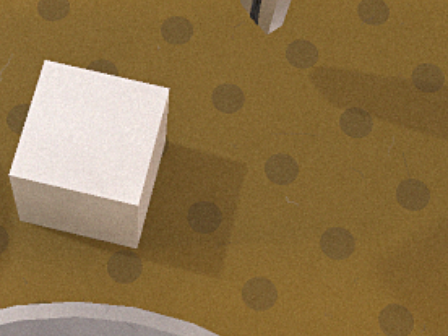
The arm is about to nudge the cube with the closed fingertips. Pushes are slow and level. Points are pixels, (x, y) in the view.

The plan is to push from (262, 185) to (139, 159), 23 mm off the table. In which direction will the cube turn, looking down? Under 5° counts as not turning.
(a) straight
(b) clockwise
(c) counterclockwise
a
